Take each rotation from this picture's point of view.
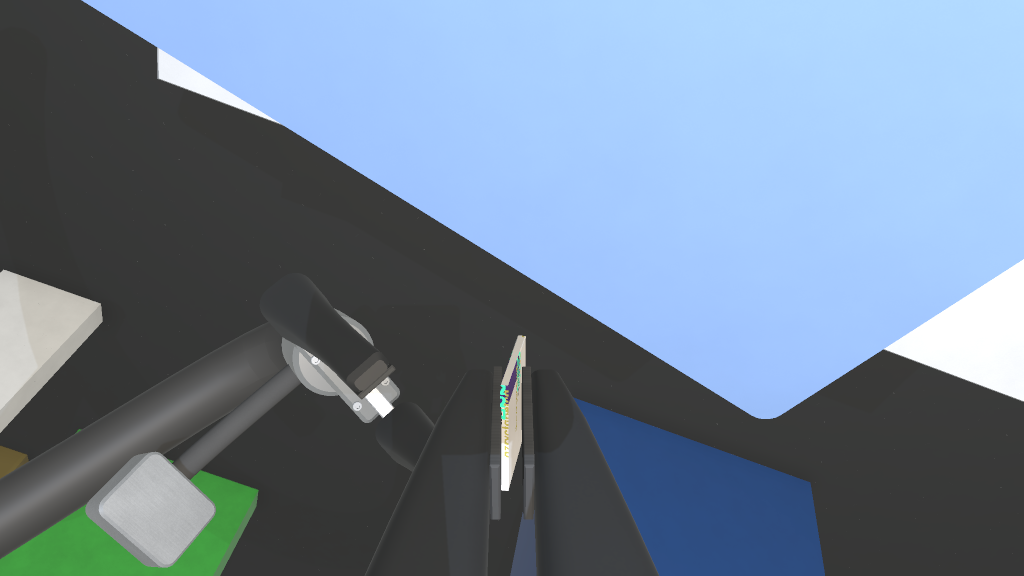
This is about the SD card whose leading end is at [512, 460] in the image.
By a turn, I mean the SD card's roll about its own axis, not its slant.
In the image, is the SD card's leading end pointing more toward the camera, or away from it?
away
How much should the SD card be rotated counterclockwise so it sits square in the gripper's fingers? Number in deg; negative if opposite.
10.6
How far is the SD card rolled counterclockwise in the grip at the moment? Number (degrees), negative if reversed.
-10.6
